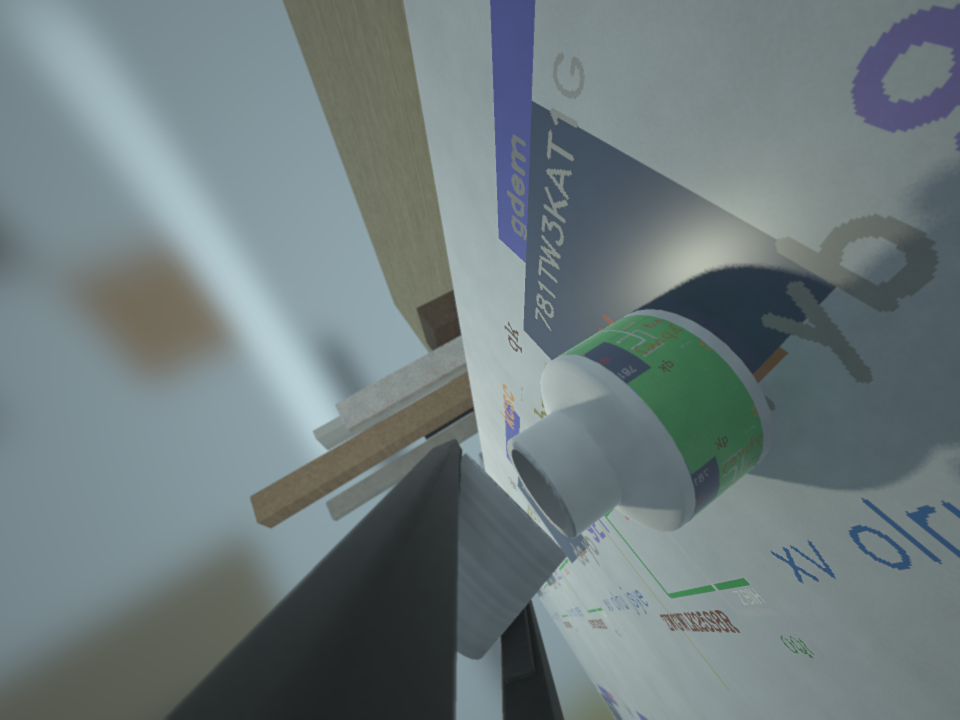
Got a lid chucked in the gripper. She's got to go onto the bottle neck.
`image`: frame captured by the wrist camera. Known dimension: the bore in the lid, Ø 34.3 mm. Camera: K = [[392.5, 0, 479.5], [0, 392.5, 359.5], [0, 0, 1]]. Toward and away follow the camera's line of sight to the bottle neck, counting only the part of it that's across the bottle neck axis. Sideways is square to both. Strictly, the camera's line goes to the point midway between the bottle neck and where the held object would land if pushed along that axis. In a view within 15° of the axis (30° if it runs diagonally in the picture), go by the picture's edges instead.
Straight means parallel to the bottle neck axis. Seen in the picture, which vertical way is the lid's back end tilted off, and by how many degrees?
Down, 13°

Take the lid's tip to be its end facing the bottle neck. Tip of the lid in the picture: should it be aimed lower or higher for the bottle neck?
lower

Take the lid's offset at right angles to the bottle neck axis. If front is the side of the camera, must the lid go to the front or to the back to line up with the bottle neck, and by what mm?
To the back, 5 mm.

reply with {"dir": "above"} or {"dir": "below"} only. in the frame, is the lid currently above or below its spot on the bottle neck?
{"dir": "above"}

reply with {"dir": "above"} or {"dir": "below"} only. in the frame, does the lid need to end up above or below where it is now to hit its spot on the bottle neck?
{"dir": "below"}

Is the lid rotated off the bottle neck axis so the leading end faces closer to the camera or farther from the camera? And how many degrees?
Closer, 9°

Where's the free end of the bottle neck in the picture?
[537, 488]

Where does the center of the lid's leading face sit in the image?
[514, 501]

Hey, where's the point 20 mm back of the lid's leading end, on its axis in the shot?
[463, 557]

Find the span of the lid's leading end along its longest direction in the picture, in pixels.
145 px

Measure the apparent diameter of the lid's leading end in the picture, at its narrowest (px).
1 px

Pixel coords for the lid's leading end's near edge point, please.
[515, 503]

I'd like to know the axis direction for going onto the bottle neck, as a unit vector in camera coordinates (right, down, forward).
[0.84, -0.48, 0.26]

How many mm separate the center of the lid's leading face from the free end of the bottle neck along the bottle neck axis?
9 mm

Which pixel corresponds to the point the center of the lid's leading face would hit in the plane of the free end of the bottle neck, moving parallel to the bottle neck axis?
[538, 484]

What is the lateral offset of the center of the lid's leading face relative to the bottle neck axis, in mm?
5 mm
